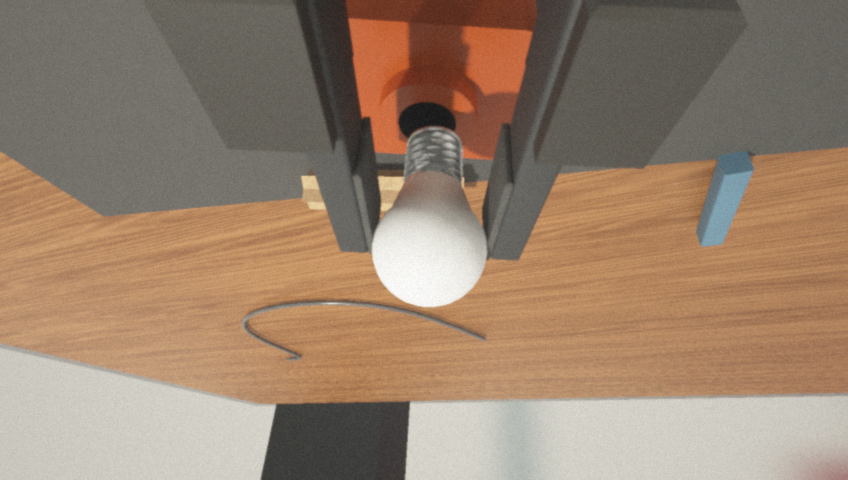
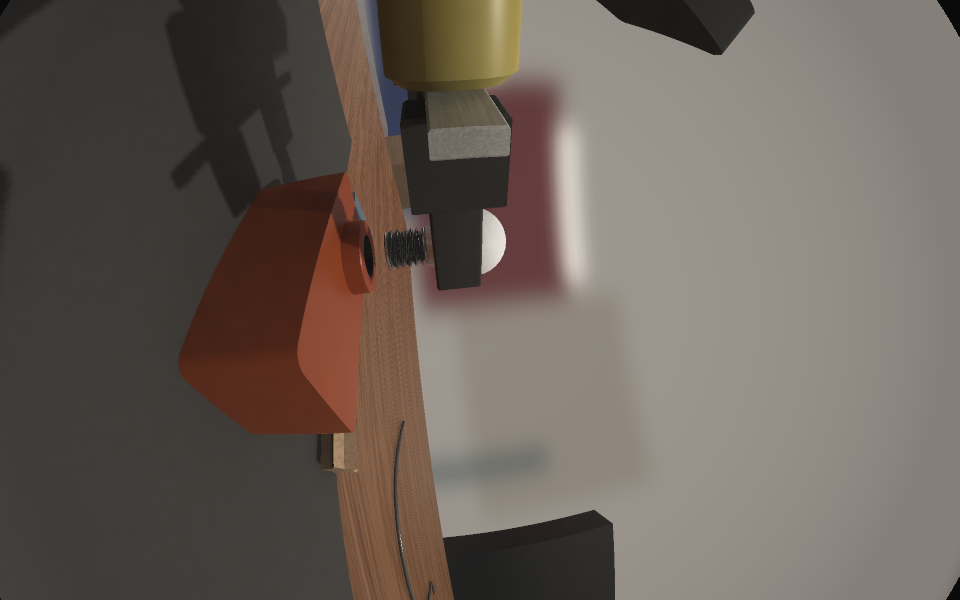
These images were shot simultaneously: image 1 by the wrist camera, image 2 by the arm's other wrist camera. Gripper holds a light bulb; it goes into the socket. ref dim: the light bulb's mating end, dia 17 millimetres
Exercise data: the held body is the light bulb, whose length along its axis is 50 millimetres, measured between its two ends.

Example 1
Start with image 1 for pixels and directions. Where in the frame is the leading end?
[434, 144]

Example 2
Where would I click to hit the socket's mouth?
[427, 124]

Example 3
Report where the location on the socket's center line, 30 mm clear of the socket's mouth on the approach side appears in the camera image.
[421, 204]

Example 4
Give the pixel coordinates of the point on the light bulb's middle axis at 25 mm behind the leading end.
[431, 214]

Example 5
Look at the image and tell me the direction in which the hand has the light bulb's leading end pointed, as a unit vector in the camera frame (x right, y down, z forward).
[0.05, -0.87, 0.49]

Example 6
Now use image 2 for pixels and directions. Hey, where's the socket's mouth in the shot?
[368, 256]

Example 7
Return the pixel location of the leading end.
[387, 250]

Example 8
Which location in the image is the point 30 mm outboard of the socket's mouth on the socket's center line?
[439, 247]

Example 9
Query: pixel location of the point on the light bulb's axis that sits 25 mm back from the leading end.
[446, 243]

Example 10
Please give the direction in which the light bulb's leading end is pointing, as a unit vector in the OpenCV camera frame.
[-0.99, 0.11, -0.09]

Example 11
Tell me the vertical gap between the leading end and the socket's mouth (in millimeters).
8 mm

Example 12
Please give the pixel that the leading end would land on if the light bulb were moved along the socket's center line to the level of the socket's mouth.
[369, 252]

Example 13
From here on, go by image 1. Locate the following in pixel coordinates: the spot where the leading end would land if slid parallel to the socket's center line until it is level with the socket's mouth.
[435, 125]

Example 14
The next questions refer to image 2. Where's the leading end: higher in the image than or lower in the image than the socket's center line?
higher

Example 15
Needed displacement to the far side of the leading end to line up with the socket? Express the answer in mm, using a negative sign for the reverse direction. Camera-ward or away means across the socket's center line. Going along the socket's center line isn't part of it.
-2

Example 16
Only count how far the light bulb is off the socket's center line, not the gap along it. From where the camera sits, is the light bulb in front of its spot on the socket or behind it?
behind

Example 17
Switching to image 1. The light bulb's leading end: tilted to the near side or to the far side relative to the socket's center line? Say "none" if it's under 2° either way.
none
